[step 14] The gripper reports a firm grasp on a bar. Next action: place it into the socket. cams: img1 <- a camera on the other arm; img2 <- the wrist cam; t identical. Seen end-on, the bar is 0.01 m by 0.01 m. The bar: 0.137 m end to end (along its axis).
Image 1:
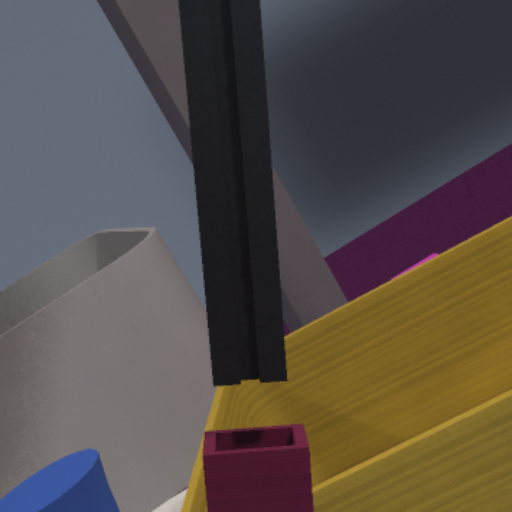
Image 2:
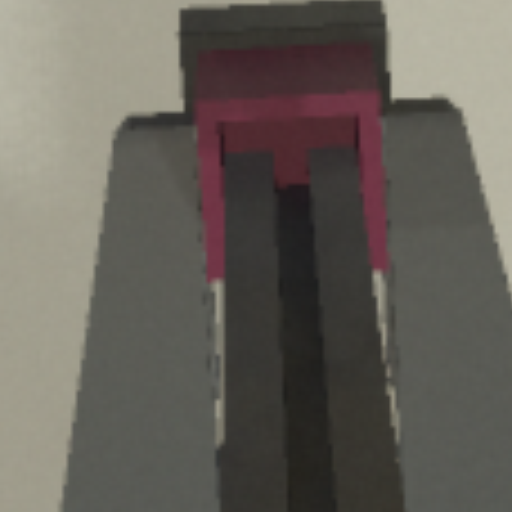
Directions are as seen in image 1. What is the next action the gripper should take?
It's lined up and straight, so push it straight in.
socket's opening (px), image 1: (254, 438)
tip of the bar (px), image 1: (249, 376)
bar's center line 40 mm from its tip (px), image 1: (225, 71)
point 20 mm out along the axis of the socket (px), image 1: (243, 296)
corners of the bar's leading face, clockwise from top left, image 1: (214, 373), (284, 367), (287, 380), (213, 386)
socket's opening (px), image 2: (292, 187)
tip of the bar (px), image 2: (294, 213)
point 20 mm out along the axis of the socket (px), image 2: (296, 247)
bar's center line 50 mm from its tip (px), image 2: (305, 389)
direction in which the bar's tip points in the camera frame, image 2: [-0.05, -0.38, 0.93]
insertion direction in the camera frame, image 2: [-0.05, -0.38, 0.93]
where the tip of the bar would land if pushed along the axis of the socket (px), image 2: (292, 187)
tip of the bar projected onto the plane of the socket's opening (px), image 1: (254, 438)
